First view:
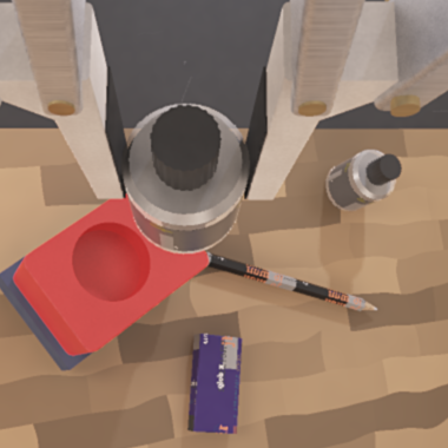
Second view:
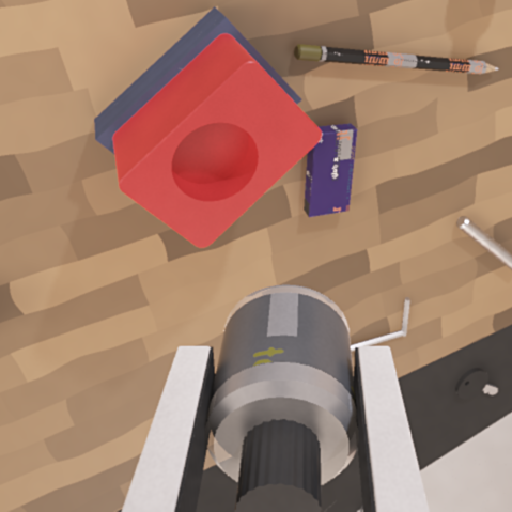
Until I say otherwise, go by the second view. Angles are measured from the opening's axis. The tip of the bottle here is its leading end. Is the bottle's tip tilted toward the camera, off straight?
No.
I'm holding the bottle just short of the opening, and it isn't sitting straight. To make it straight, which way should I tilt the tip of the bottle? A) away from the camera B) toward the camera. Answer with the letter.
B
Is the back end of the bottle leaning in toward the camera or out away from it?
toward
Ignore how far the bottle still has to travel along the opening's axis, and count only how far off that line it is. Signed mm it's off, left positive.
1.9 mm
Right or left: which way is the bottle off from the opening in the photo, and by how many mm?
Left, 1.9 mm
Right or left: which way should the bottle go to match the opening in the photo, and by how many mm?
Right, 1.9 mm
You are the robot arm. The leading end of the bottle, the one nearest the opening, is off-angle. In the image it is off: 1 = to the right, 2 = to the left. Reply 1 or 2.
1
